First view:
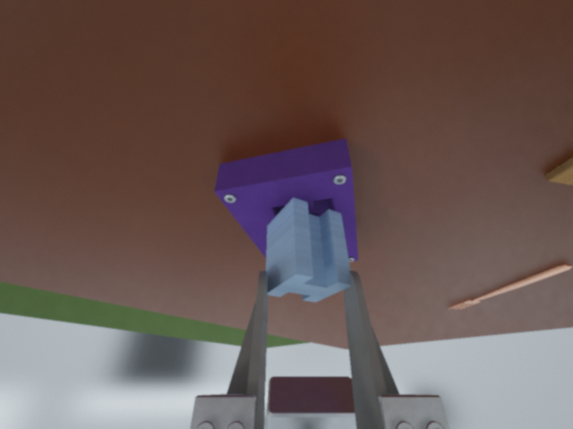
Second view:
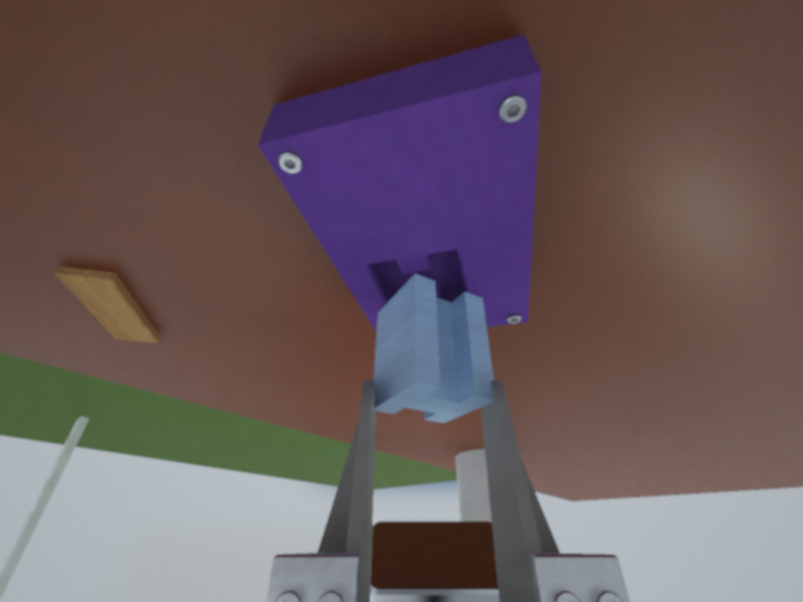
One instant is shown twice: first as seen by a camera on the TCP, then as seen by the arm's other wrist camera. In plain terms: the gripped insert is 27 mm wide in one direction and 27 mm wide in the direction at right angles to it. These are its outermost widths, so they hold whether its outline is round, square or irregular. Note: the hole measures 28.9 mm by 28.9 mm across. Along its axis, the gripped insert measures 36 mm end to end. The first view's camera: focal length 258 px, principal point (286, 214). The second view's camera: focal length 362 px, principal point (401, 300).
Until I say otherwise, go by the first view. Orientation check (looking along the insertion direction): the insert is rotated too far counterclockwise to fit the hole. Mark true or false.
False

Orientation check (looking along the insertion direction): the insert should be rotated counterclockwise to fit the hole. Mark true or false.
True

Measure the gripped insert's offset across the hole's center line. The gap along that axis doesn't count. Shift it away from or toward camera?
Away

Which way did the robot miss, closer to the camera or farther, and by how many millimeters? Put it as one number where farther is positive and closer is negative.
-6.5 mm

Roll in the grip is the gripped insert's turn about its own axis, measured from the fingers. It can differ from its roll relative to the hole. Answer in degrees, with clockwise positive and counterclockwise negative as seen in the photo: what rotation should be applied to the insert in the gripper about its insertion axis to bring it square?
-29°

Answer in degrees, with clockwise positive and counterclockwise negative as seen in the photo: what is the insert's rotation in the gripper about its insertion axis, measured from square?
+29°

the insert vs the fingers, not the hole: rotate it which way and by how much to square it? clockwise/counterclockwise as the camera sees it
counterclockwise, 29°

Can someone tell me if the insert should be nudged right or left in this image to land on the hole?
It should be nudged right.
